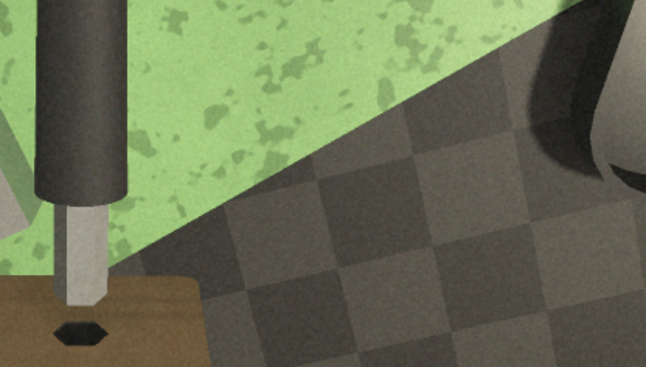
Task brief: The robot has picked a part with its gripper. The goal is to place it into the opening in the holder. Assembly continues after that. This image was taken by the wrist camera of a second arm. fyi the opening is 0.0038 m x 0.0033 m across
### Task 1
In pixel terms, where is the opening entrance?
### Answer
(80, 333)

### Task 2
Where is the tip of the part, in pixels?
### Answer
(80, 294)

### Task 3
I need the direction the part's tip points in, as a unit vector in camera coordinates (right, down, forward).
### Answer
[-0.01, 0.85, 0.53]

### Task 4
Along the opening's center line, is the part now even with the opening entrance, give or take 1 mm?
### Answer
No

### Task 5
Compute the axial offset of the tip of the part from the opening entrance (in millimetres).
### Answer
3 mm

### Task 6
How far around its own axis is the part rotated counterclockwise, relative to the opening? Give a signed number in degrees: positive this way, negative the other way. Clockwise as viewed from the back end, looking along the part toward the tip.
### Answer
0

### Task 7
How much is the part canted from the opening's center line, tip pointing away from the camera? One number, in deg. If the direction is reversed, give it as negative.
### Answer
0
